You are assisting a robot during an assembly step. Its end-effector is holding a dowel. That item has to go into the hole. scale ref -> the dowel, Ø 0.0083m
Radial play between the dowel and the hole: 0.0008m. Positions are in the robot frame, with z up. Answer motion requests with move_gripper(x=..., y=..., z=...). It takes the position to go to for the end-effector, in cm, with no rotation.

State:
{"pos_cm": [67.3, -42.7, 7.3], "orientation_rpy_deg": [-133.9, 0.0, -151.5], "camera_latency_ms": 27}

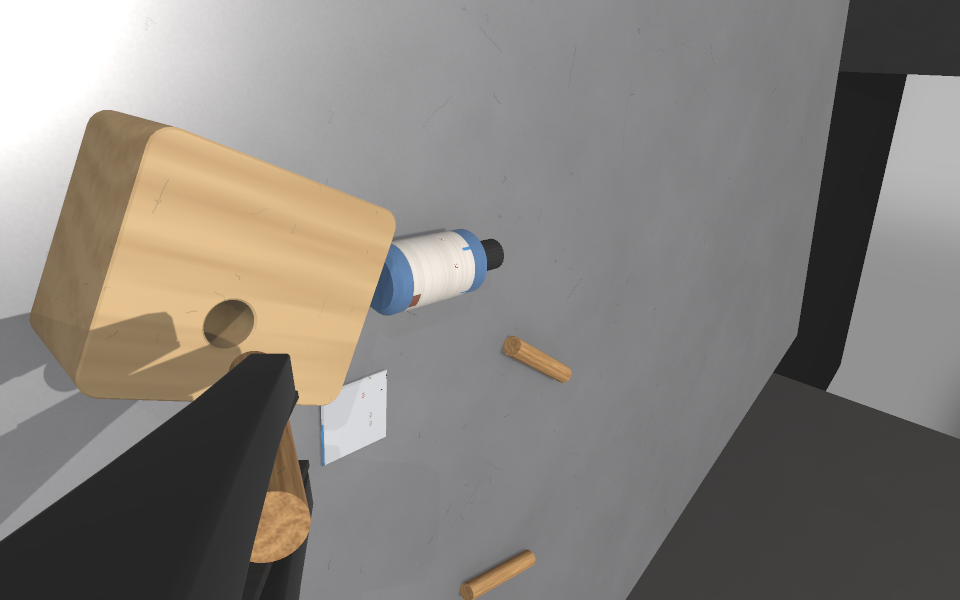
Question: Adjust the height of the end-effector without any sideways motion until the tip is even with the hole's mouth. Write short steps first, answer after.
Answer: Now at [67.3, -42.7, 7.3]
Move by [0.0, 0.0, -1.3]
x: 67.3 + 0.0 = 67.3
y: -42.7 + 0.0 = -42.7
z: 7.3 - 1.3 = 6.0
So: move_gripper(x=67.3, y=-42.7, z=6.0)

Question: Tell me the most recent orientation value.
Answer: [-133.9, 0.0, -151.5]
